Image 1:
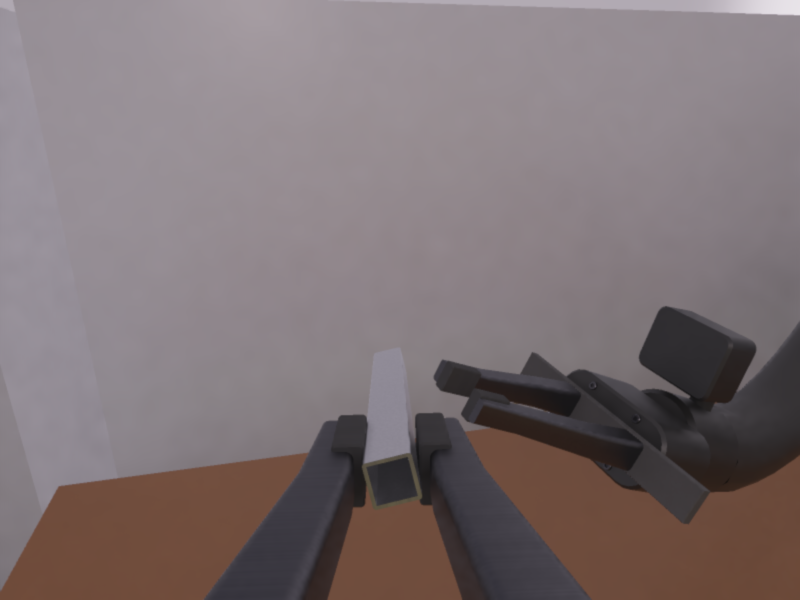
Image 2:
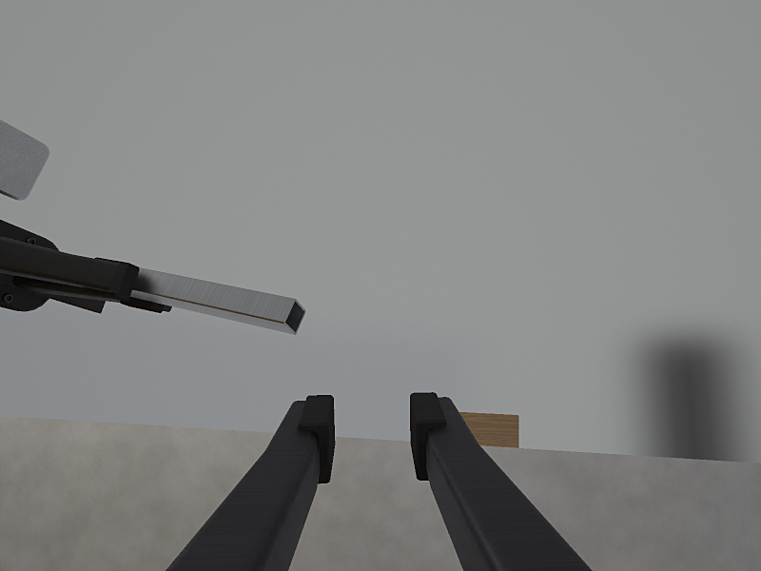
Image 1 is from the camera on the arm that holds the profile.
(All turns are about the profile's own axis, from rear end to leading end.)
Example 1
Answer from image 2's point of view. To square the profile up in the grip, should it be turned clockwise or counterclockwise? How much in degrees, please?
Counterclockwise, 13°
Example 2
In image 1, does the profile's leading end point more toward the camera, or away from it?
Away
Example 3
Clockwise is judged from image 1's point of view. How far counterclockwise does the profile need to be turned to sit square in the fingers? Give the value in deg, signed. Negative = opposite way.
-13
